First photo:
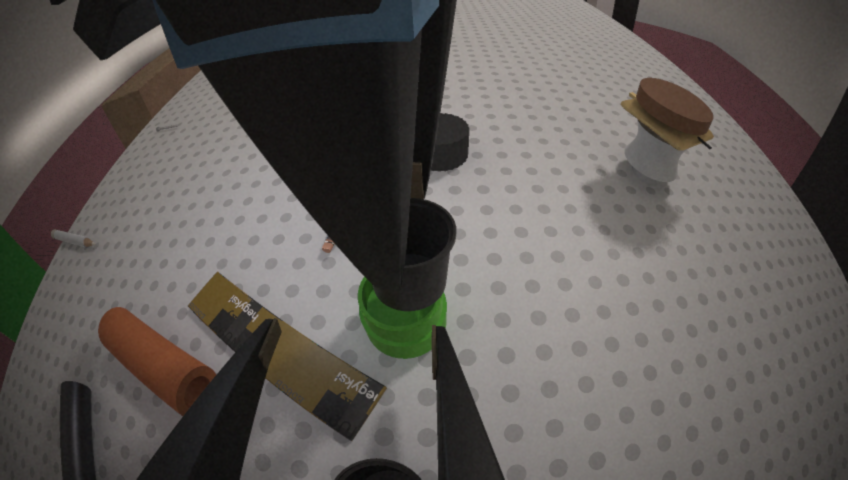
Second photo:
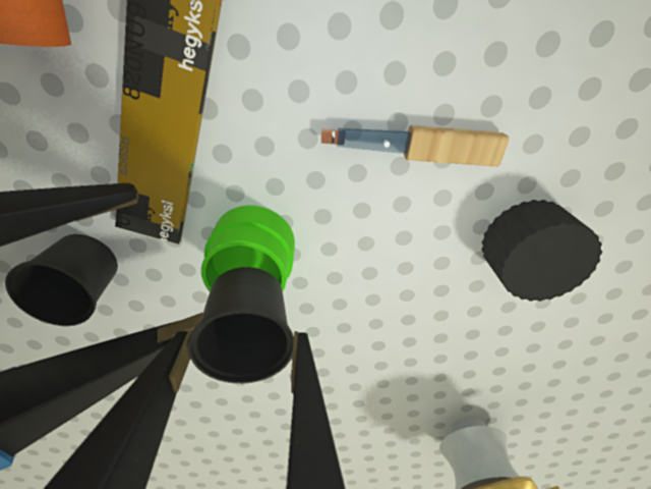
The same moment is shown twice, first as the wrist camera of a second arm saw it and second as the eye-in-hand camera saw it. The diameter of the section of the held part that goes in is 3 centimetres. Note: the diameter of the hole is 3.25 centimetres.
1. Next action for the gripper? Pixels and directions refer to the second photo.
Swing the held part's rear end 7° left and 2° to the far side, pivoting on its leading end. Move the held part 3.3 mm left and 3.8 mm to the near side. Then push it straight in.
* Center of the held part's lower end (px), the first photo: [409, 281]
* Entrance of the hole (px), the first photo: [399, 291]
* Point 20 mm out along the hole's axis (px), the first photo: [393, 264]
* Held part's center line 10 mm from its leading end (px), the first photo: [407, 264]
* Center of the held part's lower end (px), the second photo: [246, 296]
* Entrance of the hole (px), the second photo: [243, 277]
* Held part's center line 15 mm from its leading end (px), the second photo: [244, 321]
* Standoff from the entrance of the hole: 6.6 mm
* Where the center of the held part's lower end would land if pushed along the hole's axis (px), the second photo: [249, 286]
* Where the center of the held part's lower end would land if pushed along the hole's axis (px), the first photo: [410, 289]

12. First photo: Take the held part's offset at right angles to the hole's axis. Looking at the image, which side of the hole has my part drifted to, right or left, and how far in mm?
Right, 5.0 mm

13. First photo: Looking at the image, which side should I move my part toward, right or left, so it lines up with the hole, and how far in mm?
Left, 5.0 mm
